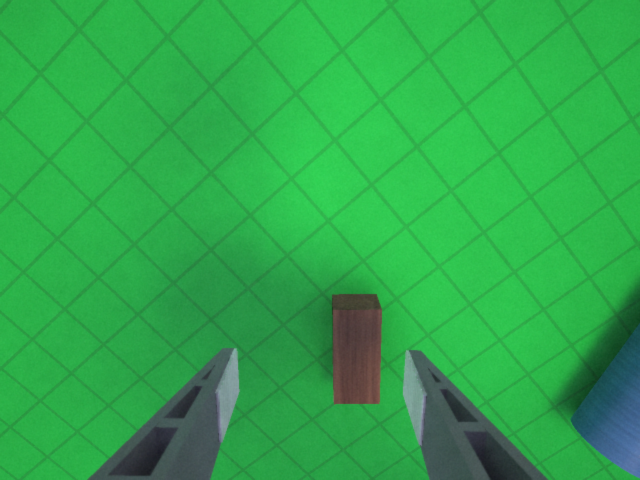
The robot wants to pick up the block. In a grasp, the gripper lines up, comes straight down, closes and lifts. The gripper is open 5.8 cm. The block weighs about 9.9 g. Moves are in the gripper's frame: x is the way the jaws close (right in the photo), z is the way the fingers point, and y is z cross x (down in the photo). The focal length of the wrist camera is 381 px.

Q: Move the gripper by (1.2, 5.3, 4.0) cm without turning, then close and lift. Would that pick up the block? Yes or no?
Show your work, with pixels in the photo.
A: Open fingertips: (285, 418) and (404, 420)
Their height above the table: 0.8 cm
Way in: clear.
Between the pads: nothing. They close 0.7 cm to the side of it.
Answer: No

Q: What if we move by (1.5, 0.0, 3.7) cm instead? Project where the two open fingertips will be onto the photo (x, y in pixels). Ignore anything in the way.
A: (289, 322) and (420, 324)

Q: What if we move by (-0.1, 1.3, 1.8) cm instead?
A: (246, 371) and (390, 373)

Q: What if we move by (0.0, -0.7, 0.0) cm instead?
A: (237, 353) and (405, 355)
